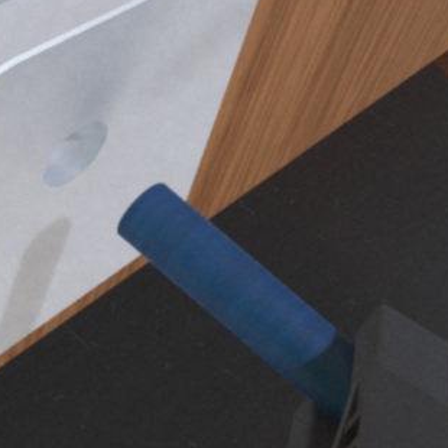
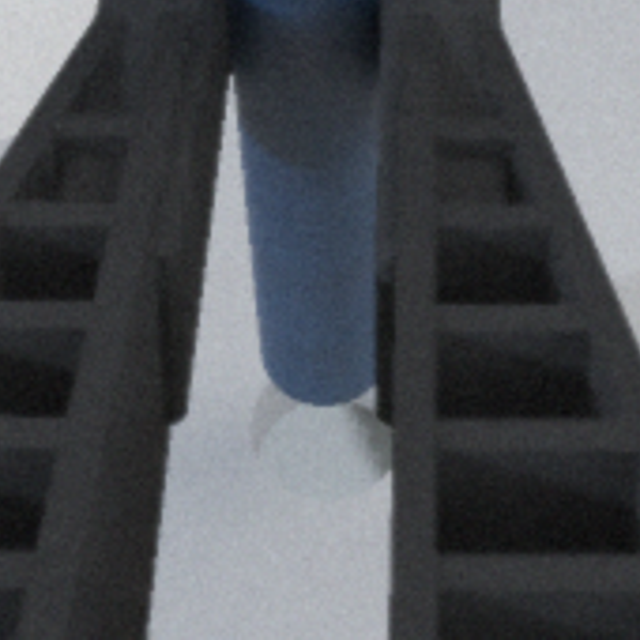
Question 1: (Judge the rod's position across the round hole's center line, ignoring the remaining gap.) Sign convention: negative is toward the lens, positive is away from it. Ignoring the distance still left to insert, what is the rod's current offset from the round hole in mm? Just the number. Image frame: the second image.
0.6
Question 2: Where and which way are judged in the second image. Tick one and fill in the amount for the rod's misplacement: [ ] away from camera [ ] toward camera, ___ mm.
Away from camera, 0.6 mm
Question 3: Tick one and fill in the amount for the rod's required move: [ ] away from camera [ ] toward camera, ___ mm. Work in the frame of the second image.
Toward camera, 0.6 mm
